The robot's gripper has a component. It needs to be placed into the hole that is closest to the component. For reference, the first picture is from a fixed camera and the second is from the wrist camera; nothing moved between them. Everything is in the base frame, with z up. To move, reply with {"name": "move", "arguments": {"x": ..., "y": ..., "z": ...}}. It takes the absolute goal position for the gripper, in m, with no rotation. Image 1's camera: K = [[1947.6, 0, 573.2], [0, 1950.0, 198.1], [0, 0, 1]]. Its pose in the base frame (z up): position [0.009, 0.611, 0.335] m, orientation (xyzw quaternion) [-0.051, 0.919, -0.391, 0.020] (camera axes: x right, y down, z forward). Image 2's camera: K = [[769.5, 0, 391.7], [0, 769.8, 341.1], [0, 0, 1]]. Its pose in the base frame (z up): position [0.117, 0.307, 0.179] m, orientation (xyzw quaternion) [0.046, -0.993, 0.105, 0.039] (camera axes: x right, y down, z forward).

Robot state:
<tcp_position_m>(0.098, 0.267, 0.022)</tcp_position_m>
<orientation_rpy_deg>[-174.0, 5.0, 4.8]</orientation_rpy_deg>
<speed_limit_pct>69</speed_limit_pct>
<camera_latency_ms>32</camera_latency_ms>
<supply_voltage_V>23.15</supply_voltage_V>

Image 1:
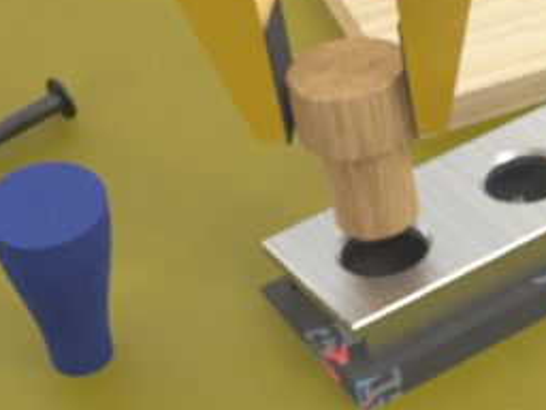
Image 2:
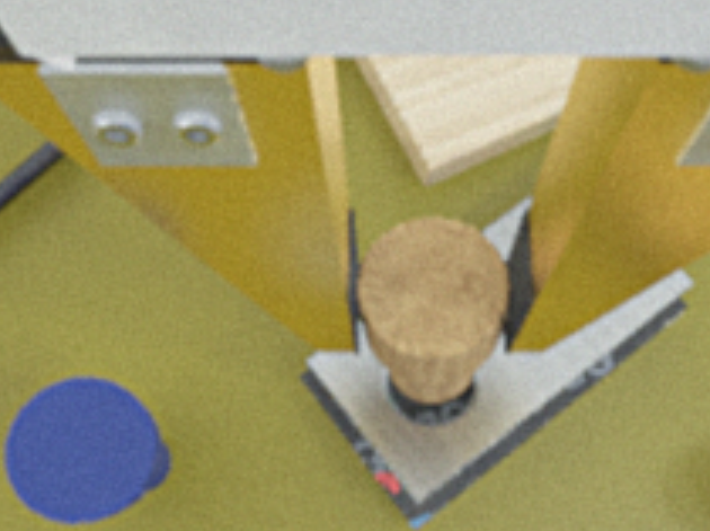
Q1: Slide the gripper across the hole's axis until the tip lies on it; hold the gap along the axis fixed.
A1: {"name": "move", "arguments": {"x": 0.098, "y": 0.269, "z": 0.022}}
